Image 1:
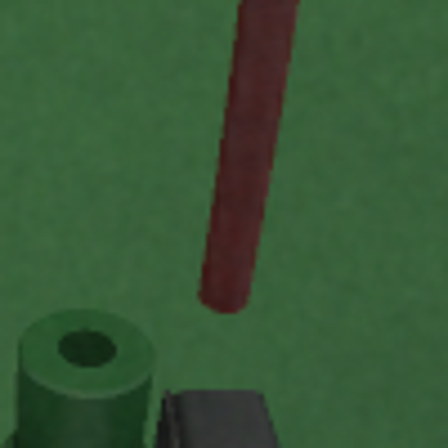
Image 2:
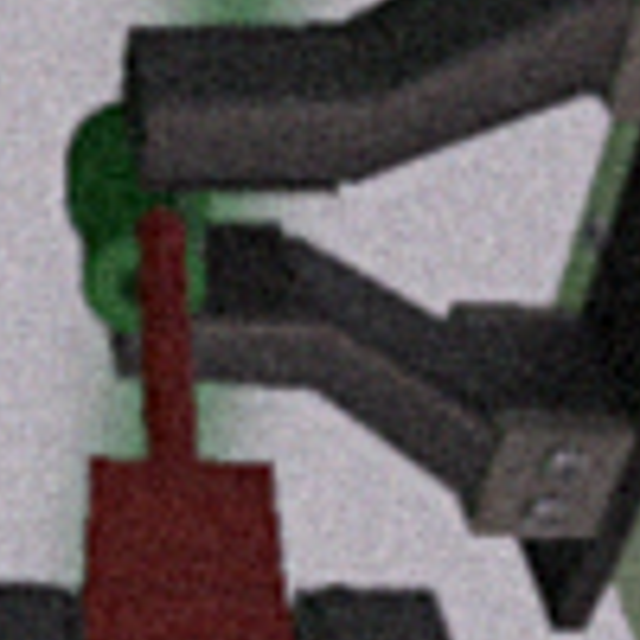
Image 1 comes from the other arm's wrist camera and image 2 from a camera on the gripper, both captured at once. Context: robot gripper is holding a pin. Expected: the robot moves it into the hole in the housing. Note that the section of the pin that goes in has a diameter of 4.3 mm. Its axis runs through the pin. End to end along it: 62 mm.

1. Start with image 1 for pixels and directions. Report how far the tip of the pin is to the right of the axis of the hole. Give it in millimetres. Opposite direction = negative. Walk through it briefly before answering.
Tip at (222, 299), hole at (87, 348)
Gap along the axis ≈ 5.6 mm
Pushed straight in, it lands at (213, 350)
Its miss has a component of 126.1 px to the right
Scale that way ≈ 11.46 px/mm
Offset = 126.1 / 11.46 = 11.0 mm
Answer: 11.0
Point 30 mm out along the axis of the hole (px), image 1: (111, 27)
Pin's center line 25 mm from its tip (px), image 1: (265, 26)
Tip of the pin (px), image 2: (159, 227)
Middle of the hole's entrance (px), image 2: (143, 288)
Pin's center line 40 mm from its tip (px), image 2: (176, 547)
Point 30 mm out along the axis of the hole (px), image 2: (155, 506)
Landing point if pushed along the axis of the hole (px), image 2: (156, 193)

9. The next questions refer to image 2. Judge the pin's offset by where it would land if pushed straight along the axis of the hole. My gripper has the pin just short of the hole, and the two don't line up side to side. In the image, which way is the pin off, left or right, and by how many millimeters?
Right, 1.9 mm

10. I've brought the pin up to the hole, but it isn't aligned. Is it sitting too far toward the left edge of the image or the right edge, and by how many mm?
The right edge, 1.9 mm
